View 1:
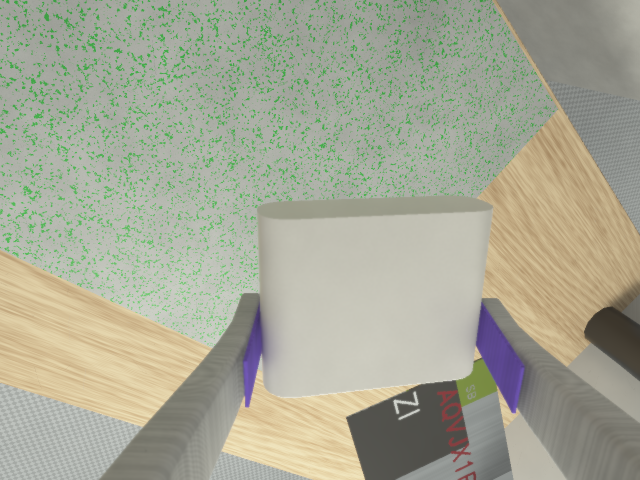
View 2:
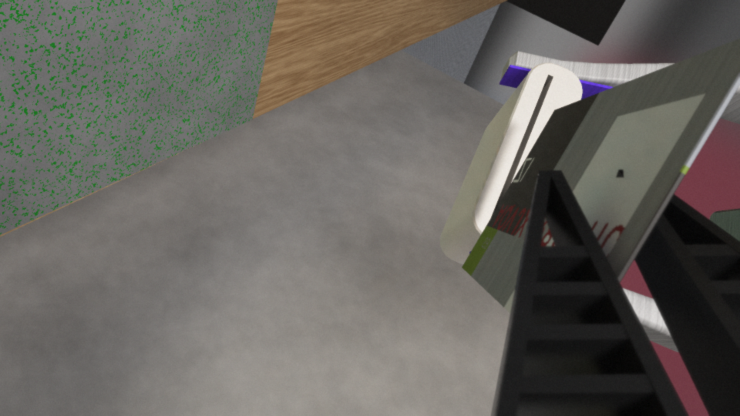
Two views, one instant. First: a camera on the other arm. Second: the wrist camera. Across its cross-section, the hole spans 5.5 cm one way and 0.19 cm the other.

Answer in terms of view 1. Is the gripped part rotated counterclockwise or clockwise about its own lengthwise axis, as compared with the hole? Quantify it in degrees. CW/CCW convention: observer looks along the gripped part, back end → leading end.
5° clockwise

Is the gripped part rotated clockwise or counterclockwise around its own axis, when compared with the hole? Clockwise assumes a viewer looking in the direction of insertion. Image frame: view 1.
clockwise

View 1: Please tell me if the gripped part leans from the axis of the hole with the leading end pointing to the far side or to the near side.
near side

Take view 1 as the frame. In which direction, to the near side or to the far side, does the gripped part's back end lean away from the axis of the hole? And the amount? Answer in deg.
3° to the far side

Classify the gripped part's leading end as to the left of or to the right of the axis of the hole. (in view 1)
right

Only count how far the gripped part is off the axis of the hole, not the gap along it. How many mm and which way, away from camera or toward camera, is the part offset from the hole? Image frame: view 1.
8.0 mm away from the camera.

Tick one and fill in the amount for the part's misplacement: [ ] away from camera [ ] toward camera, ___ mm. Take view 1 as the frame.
Away from camera, 8.0 mm

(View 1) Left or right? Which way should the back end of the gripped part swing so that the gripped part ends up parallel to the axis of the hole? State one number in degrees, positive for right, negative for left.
-15

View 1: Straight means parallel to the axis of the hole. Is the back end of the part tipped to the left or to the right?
right

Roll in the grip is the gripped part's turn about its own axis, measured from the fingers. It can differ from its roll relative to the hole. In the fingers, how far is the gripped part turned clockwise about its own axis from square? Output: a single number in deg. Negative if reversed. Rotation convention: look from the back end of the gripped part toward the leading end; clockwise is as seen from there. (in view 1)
30
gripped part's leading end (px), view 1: (420, 384)
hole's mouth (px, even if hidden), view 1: (366, 366)
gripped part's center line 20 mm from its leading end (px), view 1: (431, 432)
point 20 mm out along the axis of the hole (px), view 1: (363, 419)
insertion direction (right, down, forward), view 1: [0.01, -0.95, -0.31]
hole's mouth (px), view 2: (522, 146)
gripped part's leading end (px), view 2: (508, 190)
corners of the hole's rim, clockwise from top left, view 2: (547, 75), (553, 77), (495, 221), (490, 219)
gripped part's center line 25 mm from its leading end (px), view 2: (534, 191)
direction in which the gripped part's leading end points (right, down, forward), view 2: [0.00, -0.05, 1.00]
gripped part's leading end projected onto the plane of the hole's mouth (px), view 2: (498, 197)
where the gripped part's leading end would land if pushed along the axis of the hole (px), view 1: (422, 358)

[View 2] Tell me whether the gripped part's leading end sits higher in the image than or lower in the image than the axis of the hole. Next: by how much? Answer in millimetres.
17.3 mm lower

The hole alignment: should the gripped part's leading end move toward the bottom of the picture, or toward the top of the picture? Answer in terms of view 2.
up

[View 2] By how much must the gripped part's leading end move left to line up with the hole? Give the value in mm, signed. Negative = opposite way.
-8.8
